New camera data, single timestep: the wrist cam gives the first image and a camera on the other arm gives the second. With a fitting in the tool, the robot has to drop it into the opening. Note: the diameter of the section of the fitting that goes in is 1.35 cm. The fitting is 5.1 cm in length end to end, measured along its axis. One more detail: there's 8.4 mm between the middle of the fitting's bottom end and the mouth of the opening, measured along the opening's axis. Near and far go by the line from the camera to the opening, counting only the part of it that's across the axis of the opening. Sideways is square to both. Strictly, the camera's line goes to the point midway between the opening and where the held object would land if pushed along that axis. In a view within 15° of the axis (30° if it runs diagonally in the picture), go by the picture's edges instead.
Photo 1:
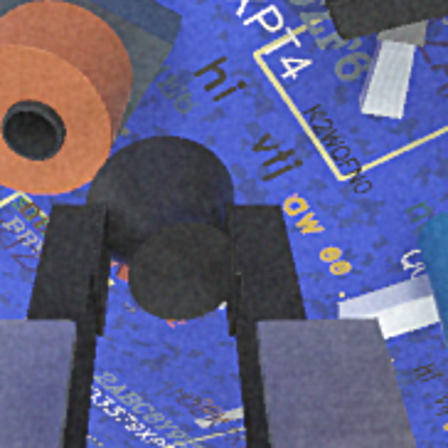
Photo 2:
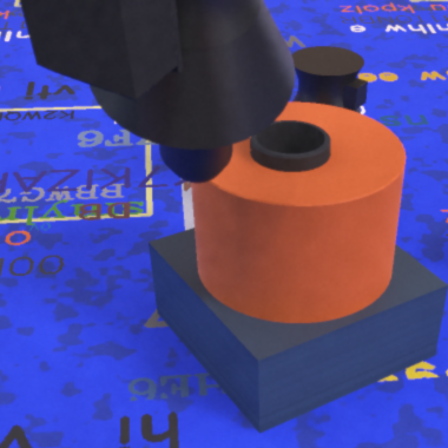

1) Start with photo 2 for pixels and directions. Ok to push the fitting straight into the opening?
No. Swing the fitting's rear end 2° left and 22° away from the camera, pivoting on its leading end. Move the fitting 19.3 mm right and 27.6 mm away from the camera. Then slide it straight in.
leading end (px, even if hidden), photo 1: (147, 168)
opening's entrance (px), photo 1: (30, 134)
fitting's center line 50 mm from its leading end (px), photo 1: (184, 272)
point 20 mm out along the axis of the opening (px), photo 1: (7, 179)
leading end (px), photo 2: (196, 161)
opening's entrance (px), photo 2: (290, 137)
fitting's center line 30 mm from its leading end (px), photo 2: (190, 30)
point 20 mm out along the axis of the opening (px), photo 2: (292, 44)
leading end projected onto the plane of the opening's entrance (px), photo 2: (199, 201)
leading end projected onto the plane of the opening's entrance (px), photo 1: (152, 149)
